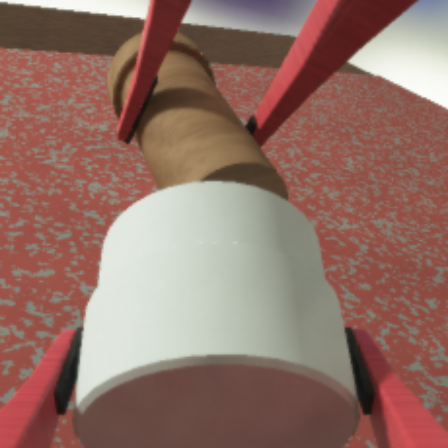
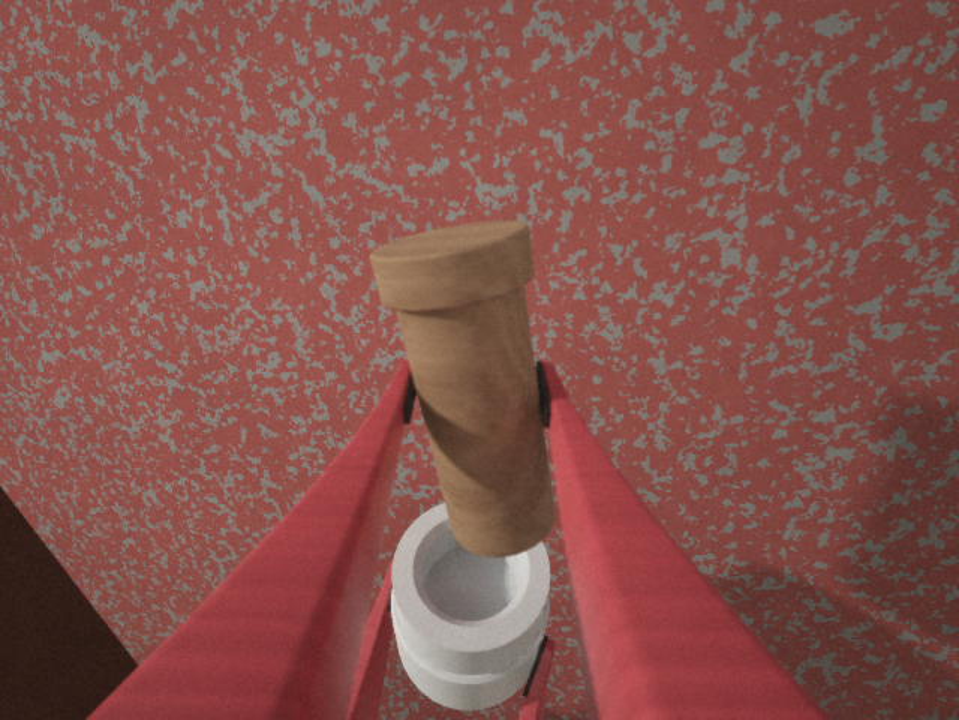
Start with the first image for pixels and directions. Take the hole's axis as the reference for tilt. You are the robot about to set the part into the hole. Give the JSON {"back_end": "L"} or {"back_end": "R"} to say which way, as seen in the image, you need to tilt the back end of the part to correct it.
{"back_end": "R"}
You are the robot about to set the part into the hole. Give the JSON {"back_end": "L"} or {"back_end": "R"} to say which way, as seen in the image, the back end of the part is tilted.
{"back_end": "L"}
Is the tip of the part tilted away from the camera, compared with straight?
No
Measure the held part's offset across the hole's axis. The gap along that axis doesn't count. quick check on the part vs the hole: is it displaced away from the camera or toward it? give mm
away from the camera, 5.2 mm
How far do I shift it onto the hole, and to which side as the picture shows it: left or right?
4.9 mm to the left
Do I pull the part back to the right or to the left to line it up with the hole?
left
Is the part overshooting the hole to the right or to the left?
right
